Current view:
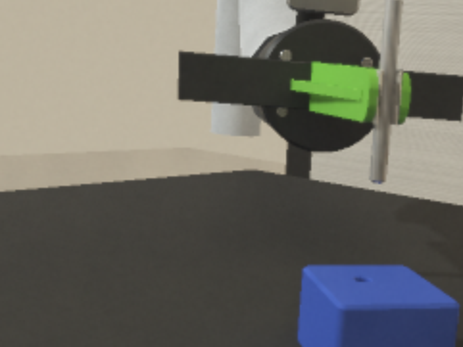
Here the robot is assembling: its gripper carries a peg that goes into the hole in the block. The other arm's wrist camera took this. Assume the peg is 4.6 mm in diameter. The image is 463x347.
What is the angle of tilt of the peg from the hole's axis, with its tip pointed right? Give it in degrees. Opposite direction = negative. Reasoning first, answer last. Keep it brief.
Tip at [377, 182]
30 mm back along its center line: [387, 70]
If it were straight, that would be at [387, 70]
The difference has a component of 0.0 px left
At about 3.78 px/mm, that's 0.0 / 3.78 = 0.0 mm
Its back end leans asin(0.0 / 30) = 0° that way
Answer: 0

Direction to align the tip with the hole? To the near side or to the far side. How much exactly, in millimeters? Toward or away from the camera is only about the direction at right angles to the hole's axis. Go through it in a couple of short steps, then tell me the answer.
Tip at [377, 182], hole at [362, 279]
Gap along the axis ≈ 29.7 mm
Pushed straight in, it lands at [367, 286]
Its miss has a component of 7.0 px to the near side
Scale that way ≈ 0.94 px/mm
Offset = 7.0 / 0.94 = 7.4 mm
Answer: 7.4 mm to the far side

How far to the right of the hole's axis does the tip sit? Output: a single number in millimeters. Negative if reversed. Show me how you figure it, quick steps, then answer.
Tip at [377, 182], hole at [362, 279]
Gap along the axis ≈ 29.7 mm
Pushed straight in, it lands at [367, 286]
Its miss has a component of 5.5 px right
Scale that way ≈ 3.49 px/mm
Offset = 5.5 / 3.49 = 1.6 mm
Answer: 1.6
